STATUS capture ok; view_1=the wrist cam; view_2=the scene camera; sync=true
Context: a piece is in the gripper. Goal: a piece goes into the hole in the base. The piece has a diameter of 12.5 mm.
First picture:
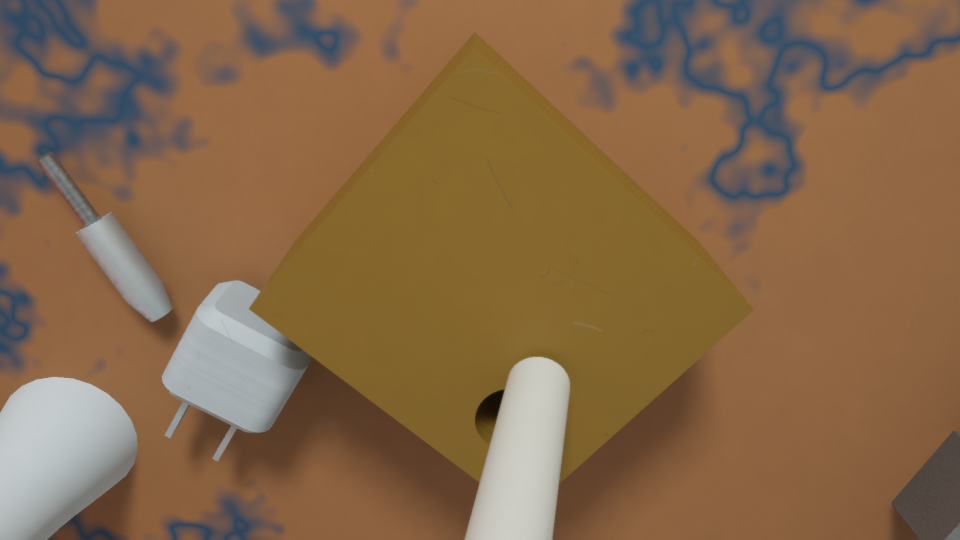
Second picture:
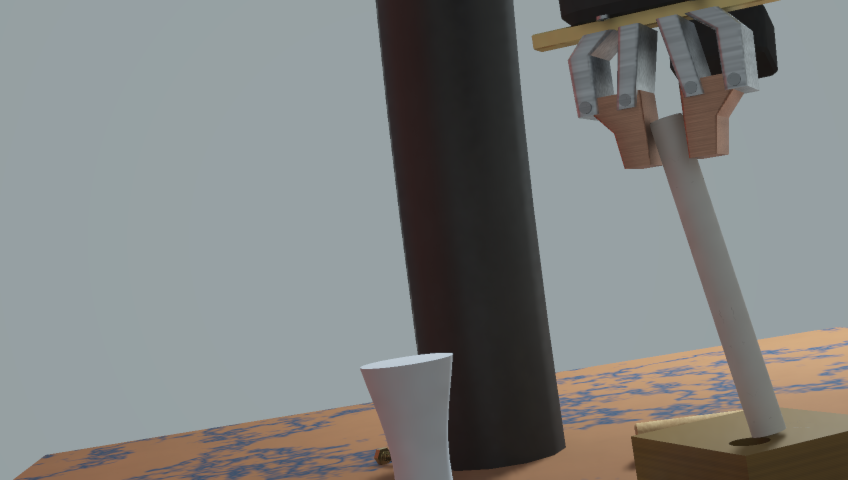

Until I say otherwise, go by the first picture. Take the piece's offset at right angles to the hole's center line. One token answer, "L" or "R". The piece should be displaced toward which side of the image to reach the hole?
L
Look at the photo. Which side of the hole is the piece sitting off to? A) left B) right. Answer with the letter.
B
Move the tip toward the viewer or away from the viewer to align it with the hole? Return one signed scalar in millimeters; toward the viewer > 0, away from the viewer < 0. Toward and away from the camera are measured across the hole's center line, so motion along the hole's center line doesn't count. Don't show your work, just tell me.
-8.2
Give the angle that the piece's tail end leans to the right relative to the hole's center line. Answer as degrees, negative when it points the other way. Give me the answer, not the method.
-10
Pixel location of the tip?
[538, 384]
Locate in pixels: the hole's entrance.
[510, 420]
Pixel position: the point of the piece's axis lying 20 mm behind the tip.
[527, 442]
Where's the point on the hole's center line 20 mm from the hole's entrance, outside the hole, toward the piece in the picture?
[514, 479]
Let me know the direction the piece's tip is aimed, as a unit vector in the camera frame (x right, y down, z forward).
[0.17, -0.37, 0.92]
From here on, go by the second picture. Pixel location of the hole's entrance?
[749, 441]
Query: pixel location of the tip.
[769, 432]
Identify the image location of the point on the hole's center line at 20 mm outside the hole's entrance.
[741, 385]
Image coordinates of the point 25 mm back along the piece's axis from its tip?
[747, 365]
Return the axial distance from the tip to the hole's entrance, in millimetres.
1.2
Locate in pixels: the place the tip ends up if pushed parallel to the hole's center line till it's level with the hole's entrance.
[769, 435]
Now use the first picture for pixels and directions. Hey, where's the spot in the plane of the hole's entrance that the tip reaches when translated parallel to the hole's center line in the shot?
[538, 381]
